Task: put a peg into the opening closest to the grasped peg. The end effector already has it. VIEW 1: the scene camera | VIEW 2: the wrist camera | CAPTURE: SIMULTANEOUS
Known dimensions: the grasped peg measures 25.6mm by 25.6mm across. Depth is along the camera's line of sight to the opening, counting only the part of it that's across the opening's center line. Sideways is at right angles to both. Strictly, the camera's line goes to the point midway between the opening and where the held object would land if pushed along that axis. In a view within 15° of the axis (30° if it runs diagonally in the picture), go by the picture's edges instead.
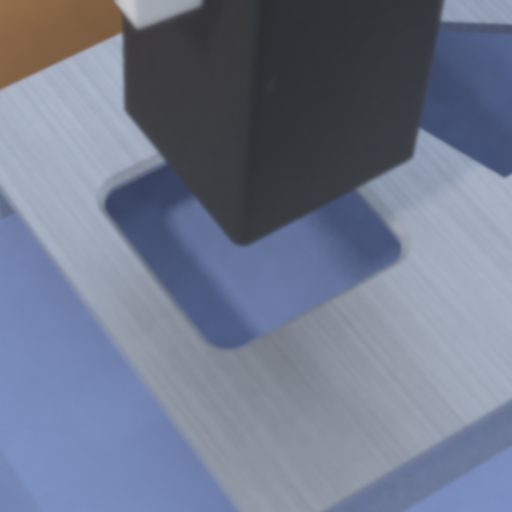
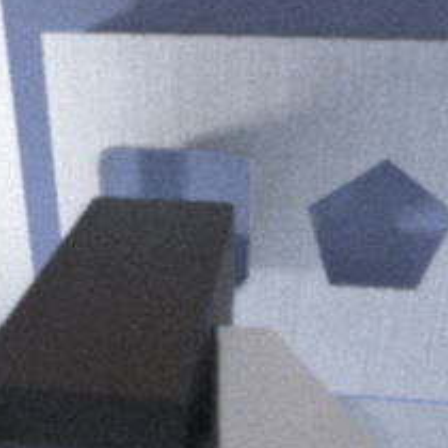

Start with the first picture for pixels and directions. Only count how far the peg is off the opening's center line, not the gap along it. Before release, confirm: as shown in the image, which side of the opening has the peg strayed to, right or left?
Right
